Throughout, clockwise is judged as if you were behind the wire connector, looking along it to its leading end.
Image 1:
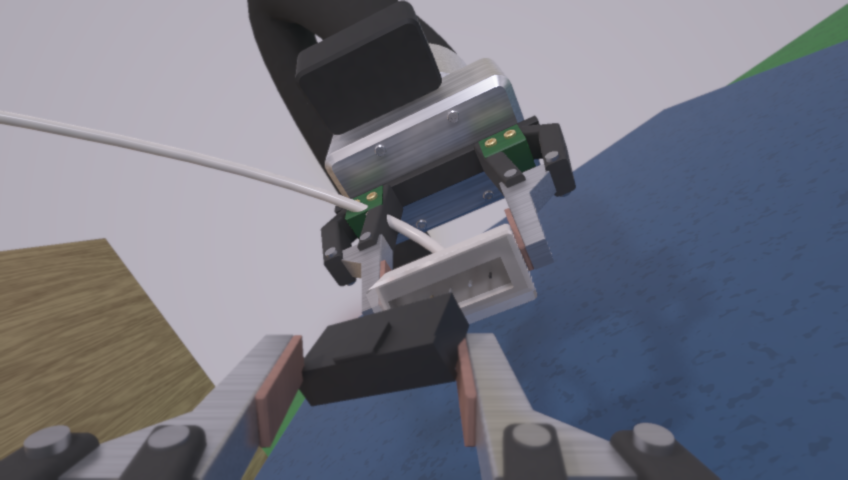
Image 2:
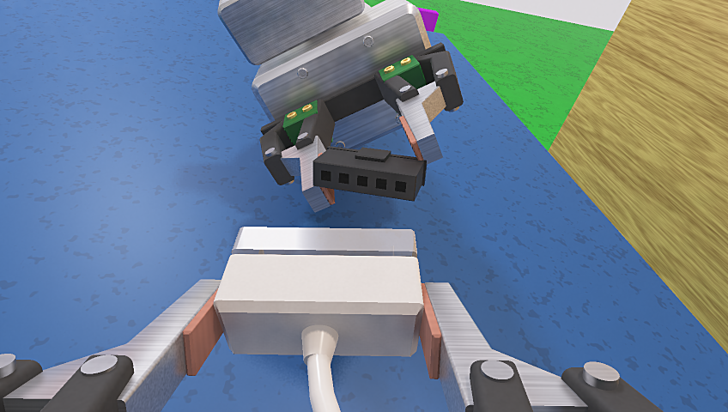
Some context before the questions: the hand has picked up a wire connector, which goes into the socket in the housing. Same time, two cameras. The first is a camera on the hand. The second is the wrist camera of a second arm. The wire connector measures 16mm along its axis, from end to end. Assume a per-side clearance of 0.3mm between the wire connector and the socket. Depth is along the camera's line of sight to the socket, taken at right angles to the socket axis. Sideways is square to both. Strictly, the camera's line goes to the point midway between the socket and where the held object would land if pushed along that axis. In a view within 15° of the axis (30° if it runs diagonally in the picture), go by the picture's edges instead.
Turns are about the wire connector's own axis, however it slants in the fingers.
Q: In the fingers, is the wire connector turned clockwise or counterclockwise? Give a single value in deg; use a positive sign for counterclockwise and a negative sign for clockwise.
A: 28
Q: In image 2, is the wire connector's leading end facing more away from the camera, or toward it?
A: Toward
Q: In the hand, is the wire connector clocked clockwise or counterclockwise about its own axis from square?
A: Counterclockwise
